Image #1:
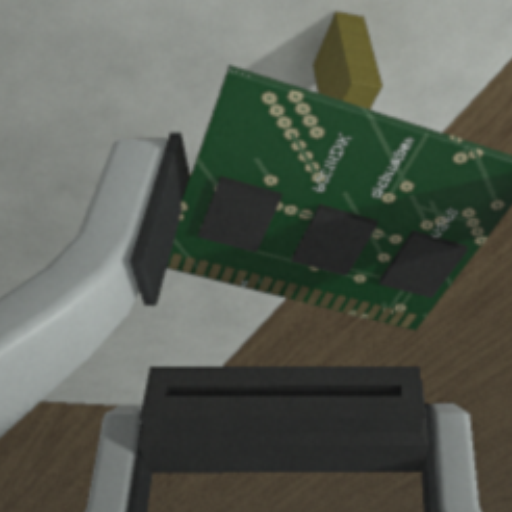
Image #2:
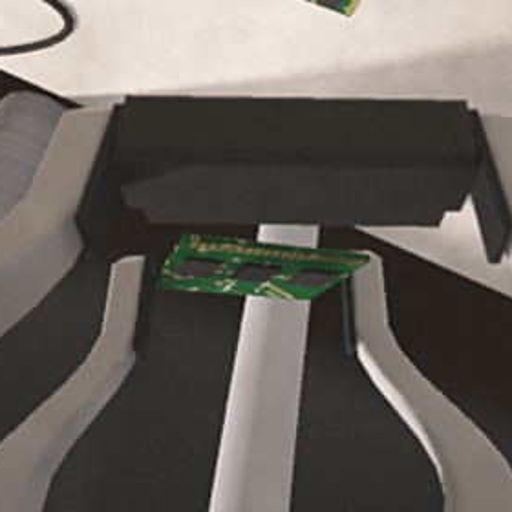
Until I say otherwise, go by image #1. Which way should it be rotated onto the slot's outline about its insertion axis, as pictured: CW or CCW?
CCW
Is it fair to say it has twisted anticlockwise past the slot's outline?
No
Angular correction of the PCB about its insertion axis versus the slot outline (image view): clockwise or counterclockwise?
counterclockwise
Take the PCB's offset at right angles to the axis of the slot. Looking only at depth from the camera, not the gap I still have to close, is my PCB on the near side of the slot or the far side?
It's on the far side.
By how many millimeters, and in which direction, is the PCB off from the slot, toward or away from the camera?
2.5 mm away from the camera
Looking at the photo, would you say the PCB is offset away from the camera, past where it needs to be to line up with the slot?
Yes
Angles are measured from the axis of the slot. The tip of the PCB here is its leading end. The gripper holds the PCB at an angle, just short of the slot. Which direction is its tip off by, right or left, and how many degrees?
Left, 20.9 degrees
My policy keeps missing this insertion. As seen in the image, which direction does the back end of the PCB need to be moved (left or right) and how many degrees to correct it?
Left, 20.9 degrees
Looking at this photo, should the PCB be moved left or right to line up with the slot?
It should be moved left.
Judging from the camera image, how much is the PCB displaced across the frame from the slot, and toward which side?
2.7 mm toward the right
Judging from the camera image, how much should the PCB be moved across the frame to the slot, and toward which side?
2.7 mm toward the left
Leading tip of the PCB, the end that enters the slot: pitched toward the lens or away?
Toward the lens
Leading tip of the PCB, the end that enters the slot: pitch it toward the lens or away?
Away
